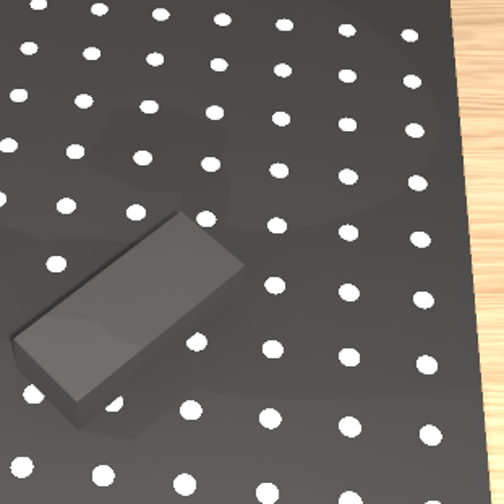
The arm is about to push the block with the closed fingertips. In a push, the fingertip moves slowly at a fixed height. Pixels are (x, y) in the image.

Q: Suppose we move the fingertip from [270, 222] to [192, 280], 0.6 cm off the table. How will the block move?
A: It slides along with almost no turn.
